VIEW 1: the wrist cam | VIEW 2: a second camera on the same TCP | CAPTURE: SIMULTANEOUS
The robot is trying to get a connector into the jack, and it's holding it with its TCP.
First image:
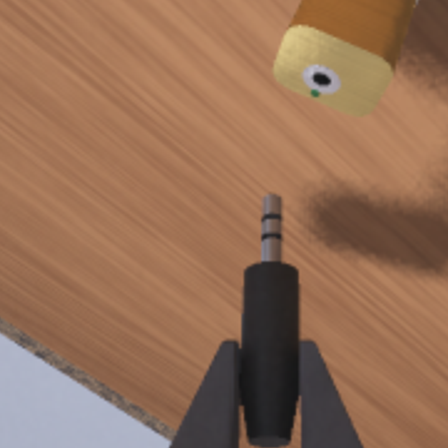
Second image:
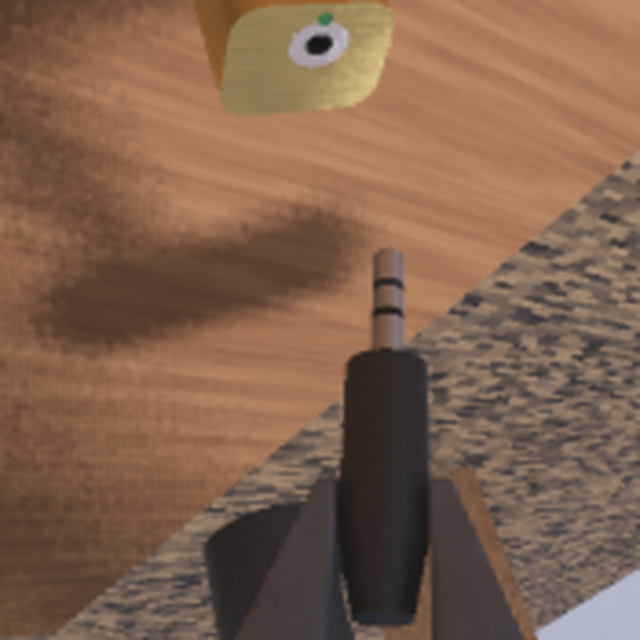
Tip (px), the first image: (272, 196)
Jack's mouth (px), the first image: (321, 79)
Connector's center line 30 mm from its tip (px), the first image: (269, 381)
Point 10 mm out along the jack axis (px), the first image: (306, 114)
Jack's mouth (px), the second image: (319, 44)
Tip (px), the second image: (388, 253)
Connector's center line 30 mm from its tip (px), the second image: (384, 528)
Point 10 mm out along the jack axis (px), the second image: (339, 97)
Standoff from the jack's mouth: 32 mm
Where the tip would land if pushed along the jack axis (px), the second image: (315, 62)
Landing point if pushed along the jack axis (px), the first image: (325, 69)
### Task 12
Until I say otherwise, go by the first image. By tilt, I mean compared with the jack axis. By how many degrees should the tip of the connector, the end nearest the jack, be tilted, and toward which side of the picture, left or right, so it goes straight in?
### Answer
19° to the right
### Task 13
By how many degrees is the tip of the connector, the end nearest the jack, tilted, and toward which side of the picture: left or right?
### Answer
19° to the left
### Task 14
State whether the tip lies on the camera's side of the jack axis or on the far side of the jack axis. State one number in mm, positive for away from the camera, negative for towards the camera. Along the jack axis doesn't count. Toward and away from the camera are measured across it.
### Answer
-3
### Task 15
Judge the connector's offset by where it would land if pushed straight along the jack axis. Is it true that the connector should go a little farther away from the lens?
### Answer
Yes
